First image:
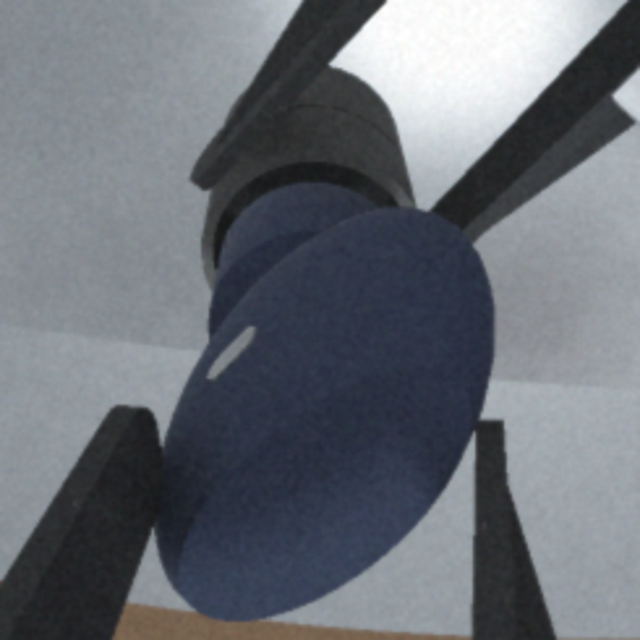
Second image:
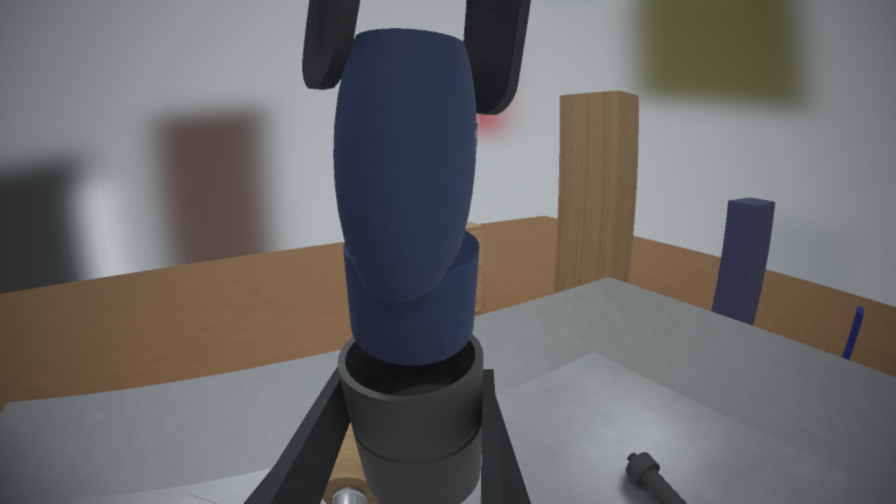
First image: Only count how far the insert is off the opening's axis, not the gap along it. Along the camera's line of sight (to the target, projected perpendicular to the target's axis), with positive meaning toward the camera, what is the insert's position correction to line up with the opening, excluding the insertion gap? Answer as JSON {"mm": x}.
{"mm": -2}
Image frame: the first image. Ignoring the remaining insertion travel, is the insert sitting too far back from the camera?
No.
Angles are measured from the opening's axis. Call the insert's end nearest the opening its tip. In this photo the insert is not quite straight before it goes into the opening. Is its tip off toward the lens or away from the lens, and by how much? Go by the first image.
Away from the lens, 6°
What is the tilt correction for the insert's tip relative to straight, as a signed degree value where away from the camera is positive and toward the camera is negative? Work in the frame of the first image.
-6°
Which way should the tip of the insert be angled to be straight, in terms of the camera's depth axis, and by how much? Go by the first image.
Toward the camera, 6°
